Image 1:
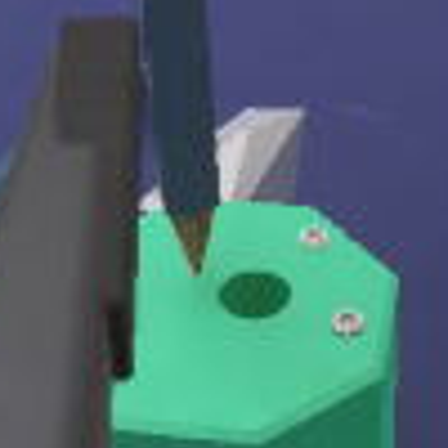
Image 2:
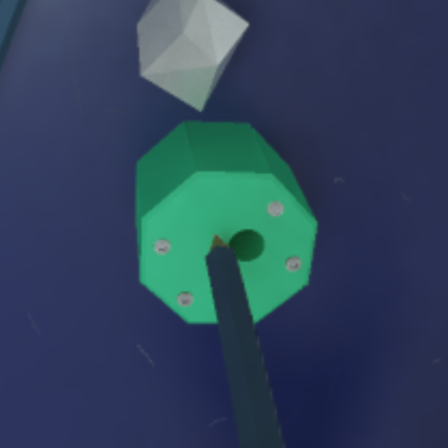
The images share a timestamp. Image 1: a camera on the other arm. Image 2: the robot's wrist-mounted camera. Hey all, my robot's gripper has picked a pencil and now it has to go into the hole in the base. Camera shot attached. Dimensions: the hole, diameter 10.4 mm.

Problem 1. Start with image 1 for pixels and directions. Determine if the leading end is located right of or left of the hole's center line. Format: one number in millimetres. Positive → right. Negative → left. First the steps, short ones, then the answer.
Leading end at [197, 274], hole at [254, 294]
Gap along the axis ≈ 0.2 mm
Pushed straight in, it lands at [197, 275]
Its miss has a component of 56.1 px left
Scale that way ≈ 7.05 px/mm
Offset = 56.1 / 7.05 = 8.0 mm
So: -8.0
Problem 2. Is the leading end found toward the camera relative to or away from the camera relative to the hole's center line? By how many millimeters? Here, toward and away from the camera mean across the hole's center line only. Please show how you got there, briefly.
Image 1: leading end at [197, 274], hole at [254, 294]
Image 2: leading end at [215, 236], hole at [246, 245]
Let g be the gap along the axis, d the offset away from image 1's camera, and s the offset to the right in image 1
s ≈ -8.0 mm
In image 1 it looks 3.3 mm out along the axis: 0.75 g + 0.67 d + 0.02 s = 3.3
In image 2 it looks -5.0 mm out along the axis: 0.49 g - 0.86 d + 0.1 s = -5.0
Solving: g = 0.2 mm, d = 5.0 mm
So: away, 5.0 mm
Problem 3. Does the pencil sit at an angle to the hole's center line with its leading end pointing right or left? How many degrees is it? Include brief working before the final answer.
Leading end at [197, 274]
30 mm back along its center line: [181, 101]
If it were straight, that would be at [182, 102]
The difference has a component of 1.3 px left
At about 7.6 px/mm, that's 1.3 / 7.6 = 0.2 mm
Its tail end leans asin(0.2 / 30) = 0° that way
So: 0 degrees
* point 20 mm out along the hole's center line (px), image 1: [248, 182]
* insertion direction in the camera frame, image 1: [0.05, 0.84, 0.54]
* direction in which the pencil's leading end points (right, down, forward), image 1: [0.06, 0.85, 0.53]
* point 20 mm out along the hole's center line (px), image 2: [257, 282]
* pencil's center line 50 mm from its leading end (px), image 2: [239, 336]
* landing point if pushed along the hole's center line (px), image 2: [215, 235]
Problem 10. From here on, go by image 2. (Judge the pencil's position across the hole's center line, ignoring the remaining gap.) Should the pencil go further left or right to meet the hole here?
right
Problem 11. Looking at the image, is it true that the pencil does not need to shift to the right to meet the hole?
No
